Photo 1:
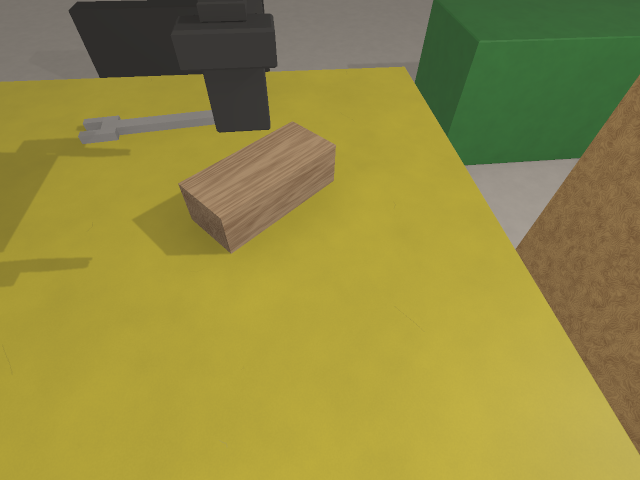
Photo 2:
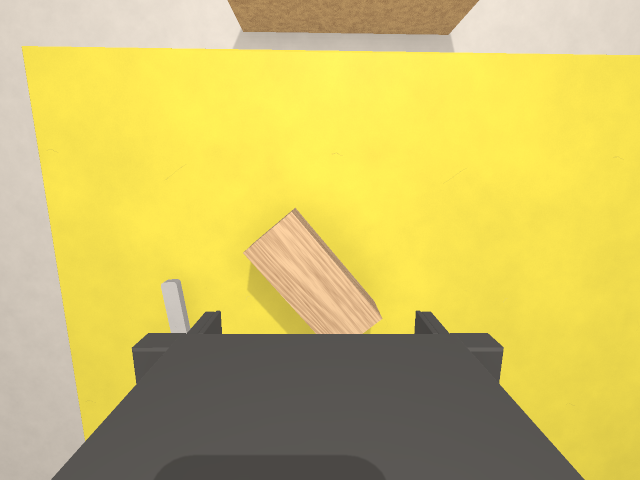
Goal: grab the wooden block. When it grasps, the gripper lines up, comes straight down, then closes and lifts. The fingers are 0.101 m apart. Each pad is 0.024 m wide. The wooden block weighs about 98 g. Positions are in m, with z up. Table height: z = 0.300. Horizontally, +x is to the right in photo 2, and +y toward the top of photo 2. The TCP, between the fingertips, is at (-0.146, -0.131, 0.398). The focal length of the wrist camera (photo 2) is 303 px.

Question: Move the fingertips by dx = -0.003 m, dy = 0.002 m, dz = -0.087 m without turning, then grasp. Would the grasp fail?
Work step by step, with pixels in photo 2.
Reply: Open fingertips: (252, 276) and (377, 276)
Their height above the table: 0.010 m
Way in: clear.
The fingers overlap it by 0.024 m from their tips.
Width at the pads: 0.078 m
Once gripped, the pads press on it about 10° from head-on.
Weight: about 98 g
Center of mass: (314, 279), 0.001 m horizontally from the middle of where it's gripped
The pads can hold that.
Answer: No.
